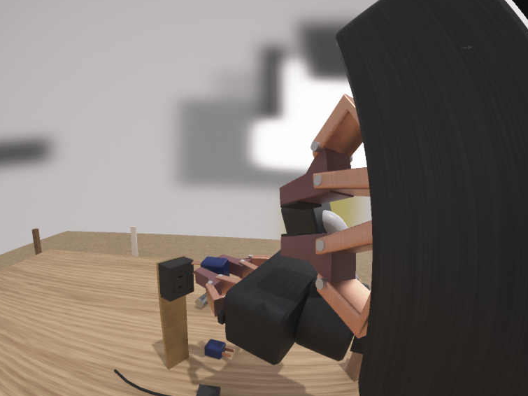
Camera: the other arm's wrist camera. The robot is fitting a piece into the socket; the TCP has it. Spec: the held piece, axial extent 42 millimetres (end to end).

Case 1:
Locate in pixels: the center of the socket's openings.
[180, 282]
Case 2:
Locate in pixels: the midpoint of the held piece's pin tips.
[192, 267]
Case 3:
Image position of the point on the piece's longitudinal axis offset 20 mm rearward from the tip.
[208, 269]
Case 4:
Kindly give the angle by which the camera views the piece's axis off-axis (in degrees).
63
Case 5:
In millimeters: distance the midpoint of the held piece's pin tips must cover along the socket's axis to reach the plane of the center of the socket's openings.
6.8 mm
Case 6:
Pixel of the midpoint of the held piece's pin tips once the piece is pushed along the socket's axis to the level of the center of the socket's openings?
[188, 266]
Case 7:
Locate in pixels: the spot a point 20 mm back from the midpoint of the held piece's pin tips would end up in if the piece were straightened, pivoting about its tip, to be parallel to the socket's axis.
[205, 271]
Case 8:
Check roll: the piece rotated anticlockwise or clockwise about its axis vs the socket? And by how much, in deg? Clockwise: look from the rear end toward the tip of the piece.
Can't tell exactly from this view: somewhere between 2 degrees clockwise and 26 degrees anticlockwise. A closer look or another angle would help.
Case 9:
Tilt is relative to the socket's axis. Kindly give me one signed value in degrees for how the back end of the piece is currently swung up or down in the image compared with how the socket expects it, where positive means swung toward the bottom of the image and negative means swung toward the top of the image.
-12°
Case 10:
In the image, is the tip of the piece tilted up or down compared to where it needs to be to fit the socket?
down
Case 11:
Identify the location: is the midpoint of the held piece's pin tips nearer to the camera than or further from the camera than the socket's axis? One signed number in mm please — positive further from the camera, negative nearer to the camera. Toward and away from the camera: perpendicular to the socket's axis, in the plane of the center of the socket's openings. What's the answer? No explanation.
3.1
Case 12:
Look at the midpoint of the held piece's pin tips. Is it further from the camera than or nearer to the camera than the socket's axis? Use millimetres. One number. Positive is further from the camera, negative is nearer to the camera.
3.1
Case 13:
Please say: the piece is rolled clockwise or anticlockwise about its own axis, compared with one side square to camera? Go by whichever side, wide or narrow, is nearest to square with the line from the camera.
Anticlockwise
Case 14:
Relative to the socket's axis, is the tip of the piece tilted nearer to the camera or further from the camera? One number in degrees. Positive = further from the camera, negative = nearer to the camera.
-15
